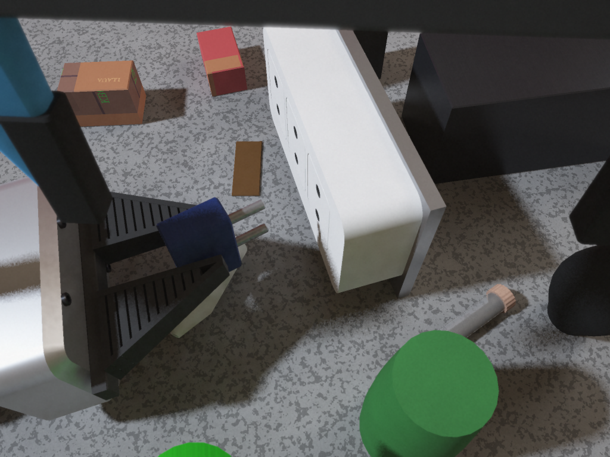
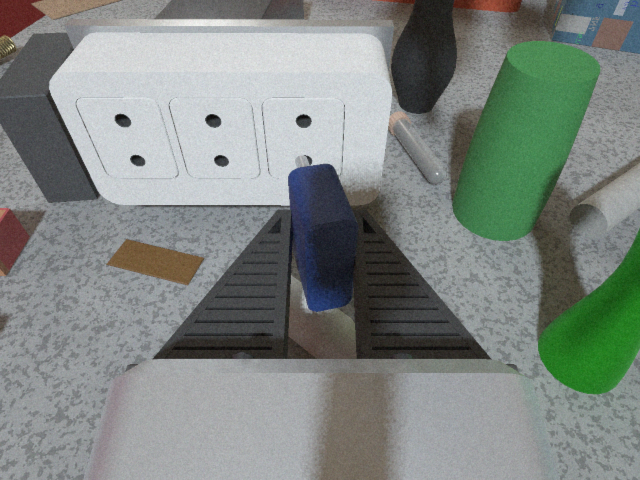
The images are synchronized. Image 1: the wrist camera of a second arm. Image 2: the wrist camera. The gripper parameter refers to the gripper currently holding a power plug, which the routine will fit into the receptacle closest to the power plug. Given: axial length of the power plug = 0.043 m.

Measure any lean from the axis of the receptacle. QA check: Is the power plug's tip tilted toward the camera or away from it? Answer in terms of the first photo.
The tip is tilted 7° away from the camera.
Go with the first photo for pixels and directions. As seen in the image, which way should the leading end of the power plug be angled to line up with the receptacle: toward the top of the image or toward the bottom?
bottom
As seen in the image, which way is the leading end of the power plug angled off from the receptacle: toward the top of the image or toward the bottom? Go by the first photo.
top
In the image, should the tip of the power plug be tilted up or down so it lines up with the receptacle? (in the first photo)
down
